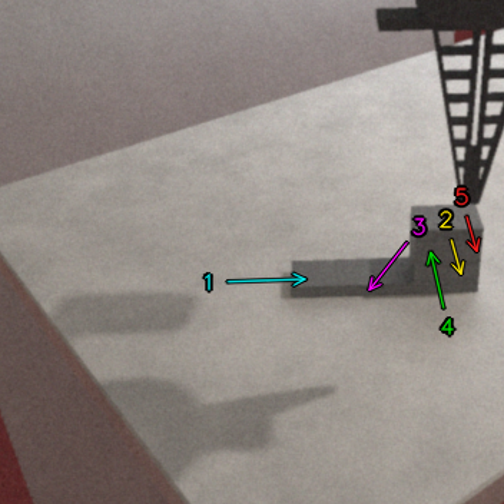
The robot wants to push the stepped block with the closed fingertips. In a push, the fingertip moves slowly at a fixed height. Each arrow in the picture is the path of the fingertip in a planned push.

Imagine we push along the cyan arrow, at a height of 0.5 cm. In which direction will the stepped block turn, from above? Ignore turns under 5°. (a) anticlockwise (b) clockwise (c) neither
c

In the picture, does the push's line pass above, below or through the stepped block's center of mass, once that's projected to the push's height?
Through it

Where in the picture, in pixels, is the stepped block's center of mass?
(419, 256)

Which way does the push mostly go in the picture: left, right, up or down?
right

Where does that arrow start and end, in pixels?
From (227, 281) to (304, 279)
